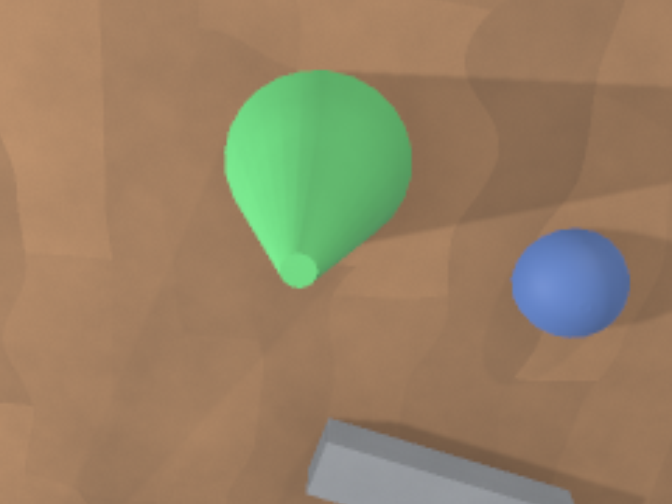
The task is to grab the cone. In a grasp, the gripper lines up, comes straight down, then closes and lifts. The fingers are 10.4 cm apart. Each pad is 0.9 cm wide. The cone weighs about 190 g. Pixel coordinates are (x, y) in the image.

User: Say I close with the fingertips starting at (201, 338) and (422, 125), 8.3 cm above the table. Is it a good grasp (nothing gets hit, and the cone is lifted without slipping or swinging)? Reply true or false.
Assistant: true
